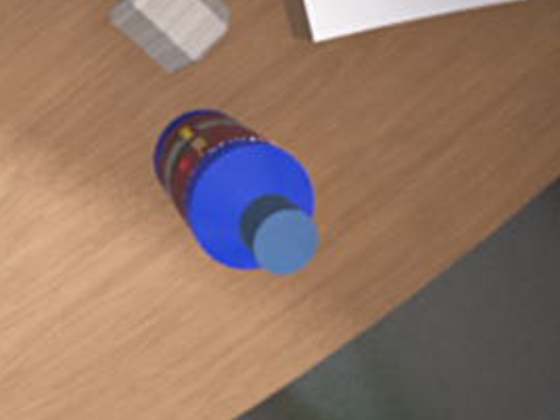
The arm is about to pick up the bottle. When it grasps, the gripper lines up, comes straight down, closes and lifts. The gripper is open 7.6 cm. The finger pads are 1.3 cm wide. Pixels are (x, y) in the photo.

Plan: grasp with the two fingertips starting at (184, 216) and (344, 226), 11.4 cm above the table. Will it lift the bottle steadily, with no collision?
Yes.
